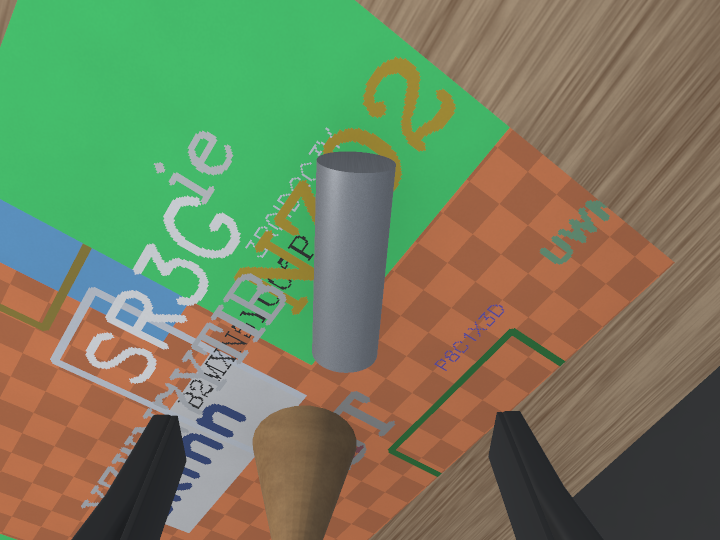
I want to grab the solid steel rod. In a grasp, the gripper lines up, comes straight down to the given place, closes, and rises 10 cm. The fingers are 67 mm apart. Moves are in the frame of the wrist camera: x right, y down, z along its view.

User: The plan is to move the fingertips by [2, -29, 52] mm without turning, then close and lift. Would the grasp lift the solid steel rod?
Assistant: No.

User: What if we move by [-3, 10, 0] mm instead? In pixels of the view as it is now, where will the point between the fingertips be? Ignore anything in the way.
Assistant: [324, 482]

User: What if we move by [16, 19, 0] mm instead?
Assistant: [412, 522]

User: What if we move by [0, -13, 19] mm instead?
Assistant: [342, 360]
